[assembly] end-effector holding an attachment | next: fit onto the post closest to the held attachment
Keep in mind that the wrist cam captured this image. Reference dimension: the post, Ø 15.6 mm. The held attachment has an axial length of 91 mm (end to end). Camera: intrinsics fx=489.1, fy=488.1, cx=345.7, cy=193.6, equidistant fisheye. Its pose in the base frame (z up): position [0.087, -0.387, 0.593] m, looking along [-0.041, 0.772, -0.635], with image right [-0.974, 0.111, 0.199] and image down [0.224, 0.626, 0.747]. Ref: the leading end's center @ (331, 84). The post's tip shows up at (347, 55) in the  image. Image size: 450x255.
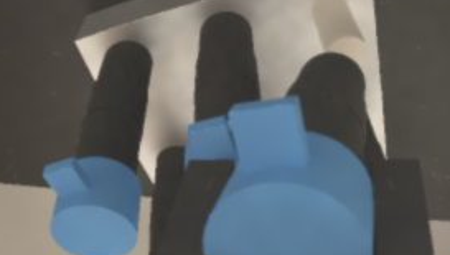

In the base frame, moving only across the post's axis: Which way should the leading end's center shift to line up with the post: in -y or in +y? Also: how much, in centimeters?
+y, 0.30 cm
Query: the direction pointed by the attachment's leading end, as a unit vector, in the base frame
[-0.20, 0.36, -0.91]
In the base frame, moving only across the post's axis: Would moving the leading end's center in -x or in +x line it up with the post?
-x
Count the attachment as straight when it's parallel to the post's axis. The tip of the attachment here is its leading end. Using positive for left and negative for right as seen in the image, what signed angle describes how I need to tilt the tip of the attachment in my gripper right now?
8.3°
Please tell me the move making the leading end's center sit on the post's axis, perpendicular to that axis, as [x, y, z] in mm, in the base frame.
[-8.8, 3.0, 0.0]
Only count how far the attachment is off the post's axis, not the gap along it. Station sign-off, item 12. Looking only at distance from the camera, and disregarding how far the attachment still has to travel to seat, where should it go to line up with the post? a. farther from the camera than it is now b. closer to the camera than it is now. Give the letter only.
a
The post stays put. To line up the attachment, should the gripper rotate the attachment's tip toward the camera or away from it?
Rotate the tip 23.0° toward the camera.
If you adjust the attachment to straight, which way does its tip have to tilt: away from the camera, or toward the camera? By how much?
Toward the camera, 23.0 degrees
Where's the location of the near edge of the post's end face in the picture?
(341, 38)
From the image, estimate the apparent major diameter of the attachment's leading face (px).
68 px
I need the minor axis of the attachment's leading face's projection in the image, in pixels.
64 px
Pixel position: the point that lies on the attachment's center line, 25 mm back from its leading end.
(324, 110)
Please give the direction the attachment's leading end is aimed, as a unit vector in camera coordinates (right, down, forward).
[0.05, -0.50, 0.87]
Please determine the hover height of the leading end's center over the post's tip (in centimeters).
1.90 cm
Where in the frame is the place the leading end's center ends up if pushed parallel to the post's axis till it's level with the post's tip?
(322, 53)
